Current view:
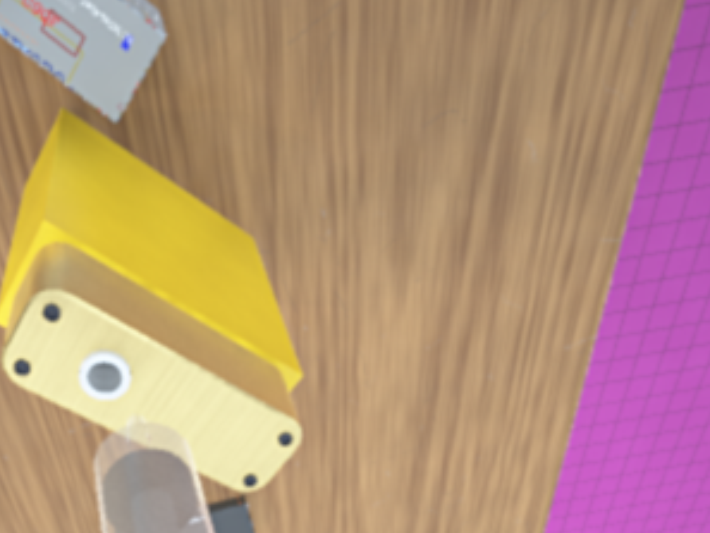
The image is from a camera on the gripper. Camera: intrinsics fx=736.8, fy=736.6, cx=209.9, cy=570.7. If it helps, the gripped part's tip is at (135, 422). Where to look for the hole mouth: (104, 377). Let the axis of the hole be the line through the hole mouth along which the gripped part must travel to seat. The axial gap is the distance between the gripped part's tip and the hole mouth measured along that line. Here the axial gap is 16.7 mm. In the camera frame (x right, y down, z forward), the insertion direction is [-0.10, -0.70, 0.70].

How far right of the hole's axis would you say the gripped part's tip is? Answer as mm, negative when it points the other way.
6.9
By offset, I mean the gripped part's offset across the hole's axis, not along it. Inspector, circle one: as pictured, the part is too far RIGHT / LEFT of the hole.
Right
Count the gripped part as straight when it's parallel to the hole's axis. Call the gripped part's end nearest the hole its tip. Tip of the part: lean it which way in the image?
Right
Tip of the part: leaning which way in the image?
Left
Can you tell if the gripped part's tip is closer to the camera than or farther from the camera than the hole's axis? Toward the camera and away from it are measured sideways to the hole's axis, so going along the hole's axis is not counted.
Farther
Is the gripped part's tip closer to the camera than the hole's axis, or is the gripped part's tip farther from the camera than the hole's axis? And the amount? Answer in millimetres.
Farther, 1.5 mm
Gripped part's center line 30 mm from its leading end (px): (152, 506)
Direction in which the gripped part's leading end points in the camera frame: [-0.18, -0.70, 0.69]
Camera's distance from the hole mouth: 18.5 cm
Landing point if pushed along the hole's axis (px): (133, 383)
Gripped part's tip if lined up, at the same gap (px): (104, 416)
